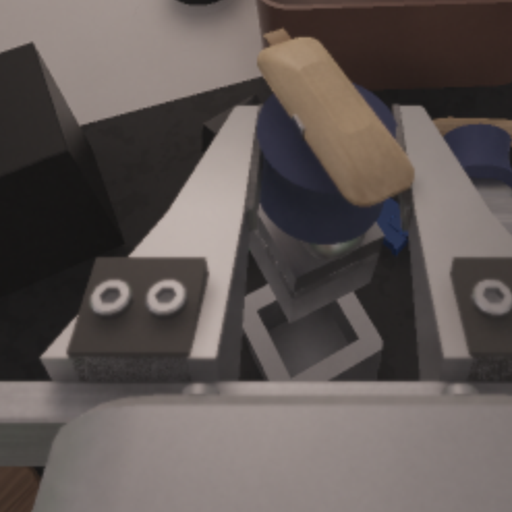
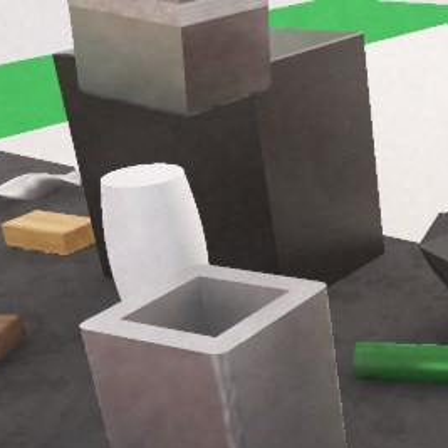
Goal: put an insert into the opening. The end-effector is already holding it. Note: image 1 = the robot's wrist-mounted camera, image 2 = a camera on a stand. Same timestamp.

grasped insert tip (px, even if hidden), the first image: (308, 266)
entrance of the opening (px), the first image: (307, 324)
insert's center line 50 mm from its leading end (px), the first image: (324, 162)
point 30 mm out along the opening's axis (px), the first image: (303, 291)
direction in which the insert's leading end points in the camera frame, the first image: [-0.09, 0.63, 0.77]
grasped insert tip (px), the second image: (178, 91)
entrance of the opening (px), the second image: (206, 304)
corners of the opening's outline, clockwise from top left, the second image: (118, 319), (198, 275), (290, 290), (215, 337)
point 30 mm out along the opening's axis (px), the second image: (180, 165)
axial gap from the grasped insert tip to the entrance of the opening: 44.4 mm
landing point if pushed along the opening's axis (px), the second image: (216, 305)
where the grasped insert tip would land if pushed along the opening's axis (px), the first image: (313, 320)
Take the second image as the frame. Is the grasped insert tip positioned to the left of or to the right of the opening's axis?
right
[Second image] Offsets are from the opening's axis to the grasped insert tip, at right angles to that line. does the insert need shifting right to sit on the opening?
no
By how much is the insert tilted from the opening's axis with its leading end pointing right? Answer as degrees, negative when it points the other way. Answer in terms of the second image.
-6
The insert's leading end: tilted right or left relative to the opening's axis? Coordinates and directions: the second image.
left
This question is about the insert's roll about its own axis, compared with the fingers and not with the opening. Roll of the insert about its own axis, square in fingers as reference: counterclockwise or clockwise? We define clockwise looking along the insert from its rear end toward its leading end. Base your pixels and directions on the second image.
counterclockwise
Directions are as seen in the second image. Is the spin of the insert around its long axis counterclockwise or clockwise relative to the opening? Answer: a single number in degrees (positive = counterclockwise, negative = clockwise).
0
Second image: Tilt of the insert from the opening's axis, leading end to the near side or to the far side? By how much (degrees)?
far side, 5°
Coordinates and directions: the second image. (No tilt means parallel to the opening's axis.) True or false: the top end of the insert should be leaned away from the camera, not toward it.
True
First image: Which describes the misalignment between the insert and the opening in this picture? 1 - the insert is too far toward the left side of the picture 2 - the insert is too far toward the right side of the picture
2
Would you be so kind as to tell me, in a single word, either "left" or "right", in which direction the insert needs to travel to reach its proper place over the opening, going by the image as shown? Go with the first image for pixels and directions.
left
